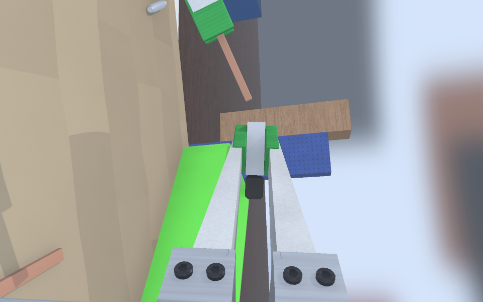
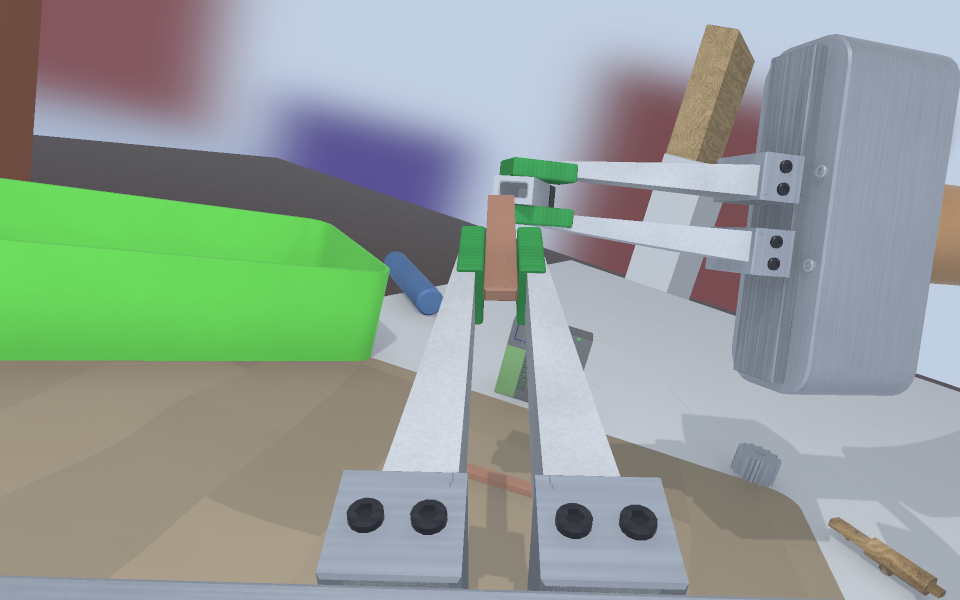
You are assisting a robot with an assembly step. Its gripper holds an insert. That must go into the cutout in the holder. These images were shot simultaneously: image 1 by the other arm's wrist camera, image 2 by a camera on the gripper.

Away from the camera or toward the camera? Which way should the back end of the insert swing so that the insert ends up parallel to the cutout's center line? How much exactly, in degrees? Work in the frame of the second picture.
23° away
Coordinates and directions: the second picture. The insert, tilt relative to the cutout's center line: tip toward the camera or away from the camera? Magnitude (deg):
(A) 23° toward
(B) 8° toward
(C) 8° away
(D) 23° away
D
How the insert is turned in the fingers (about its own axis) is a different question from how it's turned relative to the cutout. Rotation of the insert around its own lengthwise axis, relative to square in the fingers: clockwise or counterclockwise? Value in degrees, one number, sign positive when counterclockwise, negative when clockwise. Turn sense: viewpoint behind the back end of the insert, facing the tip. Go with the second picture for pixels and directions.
0
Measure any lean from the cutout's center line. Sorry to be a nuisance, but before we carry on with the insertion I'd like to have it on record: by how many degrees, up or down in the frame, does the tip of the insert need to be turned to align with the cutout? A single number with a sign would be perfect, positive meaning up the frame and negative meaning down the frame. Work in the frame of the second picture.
-22°
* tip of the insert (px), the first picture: (249, 100)
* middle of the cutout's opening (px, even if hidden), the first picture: (256, 123)
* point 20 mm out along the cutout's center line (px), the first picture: (257, 85)
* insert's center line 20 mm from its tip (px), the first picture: (232, 63)
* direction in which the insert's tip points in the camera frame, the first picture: [0.42, 0.88, 0.22]
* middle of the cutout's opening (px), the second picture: (513, 189)
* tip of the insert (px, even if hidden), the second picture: (501, 199)
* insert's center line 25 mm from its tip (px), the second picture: (500, 235)
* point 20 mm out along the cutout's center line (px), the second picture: (496, 183)
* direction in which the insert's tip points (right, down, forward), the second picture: [0.03, -0.53, 0.85]
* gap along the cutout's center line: 12 mm
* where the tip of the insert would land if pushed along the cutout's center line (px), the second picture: (511, 202)
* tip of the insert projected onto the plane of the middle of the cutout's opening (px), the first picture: (248, 123)
